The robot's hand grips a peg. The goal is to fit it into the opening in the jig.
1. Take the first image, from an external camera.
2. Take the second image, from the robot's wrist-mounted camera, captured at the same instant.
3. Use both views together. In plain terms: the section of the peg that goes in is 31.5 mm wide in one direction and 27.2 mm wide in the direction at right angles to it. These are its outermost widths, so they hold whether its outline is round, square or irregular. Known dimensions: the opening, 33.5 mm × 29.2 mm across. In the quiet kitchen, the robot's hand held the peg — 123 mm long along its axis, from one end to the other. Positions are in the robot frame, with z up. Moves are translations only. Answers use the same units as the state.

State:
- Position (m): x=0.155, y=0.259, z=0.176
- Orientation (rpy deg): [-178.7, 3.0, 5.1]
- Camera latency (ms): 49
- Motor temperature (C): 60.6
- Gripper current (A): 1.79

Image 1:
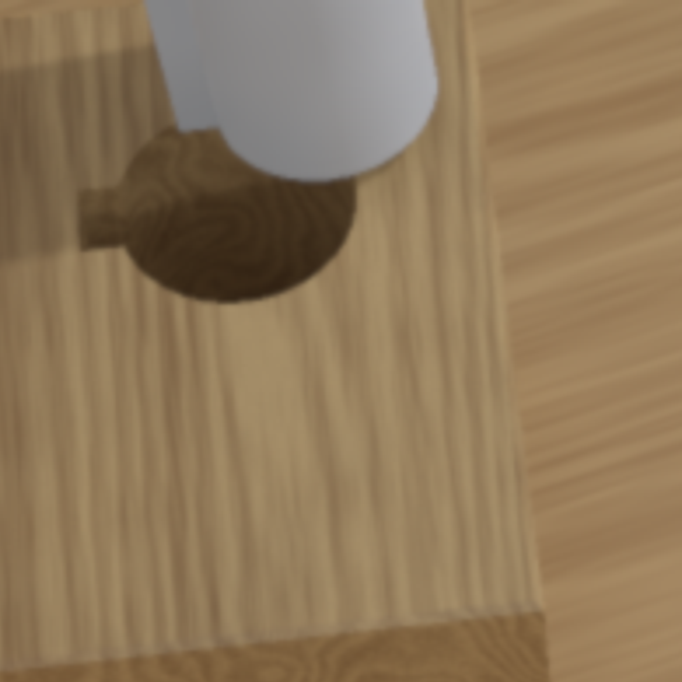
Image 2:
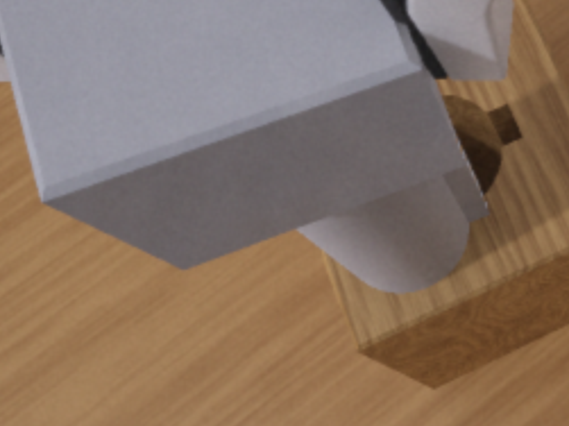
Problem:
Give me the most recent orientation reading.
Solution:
[-178.7, 3.0, 5.1]

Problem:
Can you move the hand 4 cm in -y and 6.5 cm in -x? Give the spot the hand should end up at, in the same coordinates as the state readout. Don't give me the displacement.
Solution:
x=0.090, y=0.219, z=0.176
